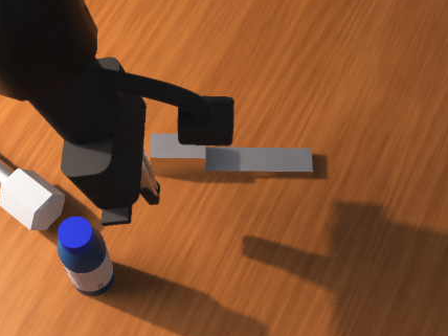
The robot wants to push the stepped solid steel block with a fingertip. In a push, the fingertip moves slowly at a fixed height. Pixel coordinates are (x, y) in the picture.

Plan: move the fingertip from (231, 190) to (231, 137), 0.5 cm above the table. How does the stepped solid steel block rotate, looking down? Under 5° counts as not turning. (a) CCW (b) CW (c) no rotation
a
